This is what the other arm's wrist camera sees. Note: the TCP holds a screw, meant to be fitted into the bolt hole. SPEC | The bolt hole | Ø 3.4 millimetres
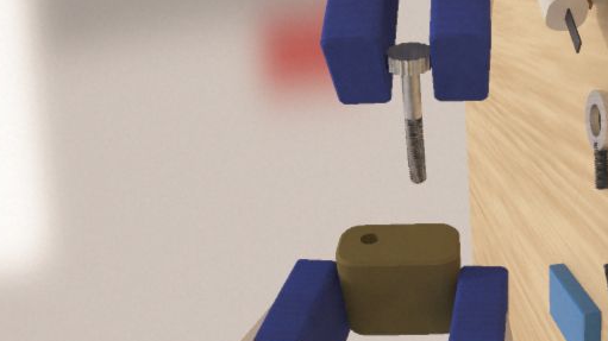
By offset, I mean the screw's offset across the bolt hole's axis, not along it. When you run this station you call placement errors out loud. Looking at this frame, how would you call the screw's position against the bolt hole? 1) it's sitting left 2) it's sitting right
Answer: 2
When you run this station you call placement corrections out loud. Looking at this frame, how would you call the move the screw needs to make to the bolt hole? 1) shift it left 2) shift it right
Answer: 1
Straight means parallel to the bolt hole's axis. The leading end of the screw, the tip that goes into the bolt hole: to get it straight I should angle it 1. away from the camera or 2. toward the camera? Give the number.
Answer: 2
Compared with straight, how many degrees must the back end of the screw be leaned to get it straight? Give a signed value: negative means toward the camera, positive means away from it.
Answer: +6.8°
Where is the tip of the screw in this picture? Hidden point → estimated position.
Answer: (418, 179)
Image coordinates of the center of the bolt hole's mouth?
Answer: (369, 238)
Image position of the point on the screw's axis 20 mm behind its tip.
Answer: (410, 74)
